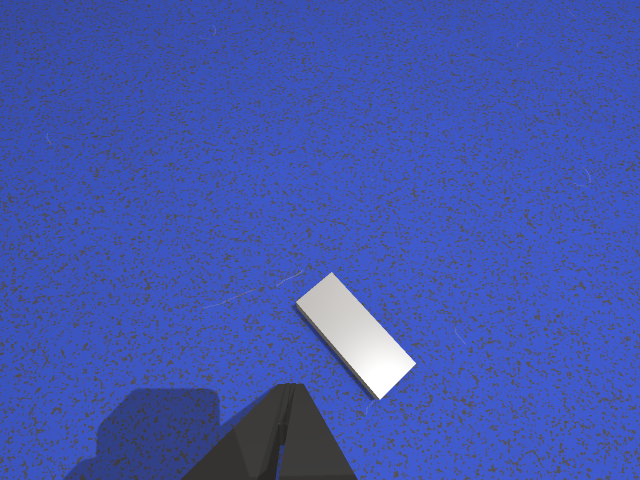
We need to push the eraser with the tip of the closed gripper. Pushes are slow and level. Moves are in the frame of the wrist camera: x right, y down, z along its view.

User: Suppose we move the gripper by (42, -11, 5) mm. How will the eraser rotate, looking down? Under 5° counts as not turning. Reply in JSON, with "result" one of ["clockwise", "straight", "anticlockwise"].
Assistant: {"result": "anticlockwise"}
